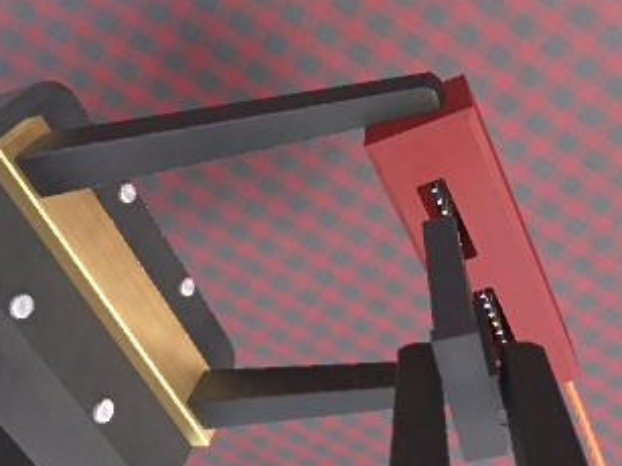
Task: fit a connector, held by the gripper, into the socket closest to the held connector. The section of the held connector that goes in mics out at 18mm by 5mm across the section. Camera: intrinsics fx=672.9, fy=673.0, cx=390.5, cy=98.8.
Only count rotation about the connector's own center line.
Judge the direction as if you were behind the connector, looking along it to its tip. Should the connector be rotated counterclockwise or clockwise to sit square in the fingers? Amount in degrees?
clockwise, 12.7 degrees
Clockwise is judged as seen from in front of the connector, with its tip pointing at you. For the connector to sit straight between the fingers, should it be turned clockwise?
no
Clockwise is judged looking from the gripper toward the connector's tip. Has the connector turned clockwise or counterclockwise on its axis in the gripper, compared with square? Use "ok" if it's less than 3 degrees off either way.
counterclockwise
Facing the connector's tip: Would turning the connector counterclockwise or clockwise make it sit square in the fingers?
counterclockwise
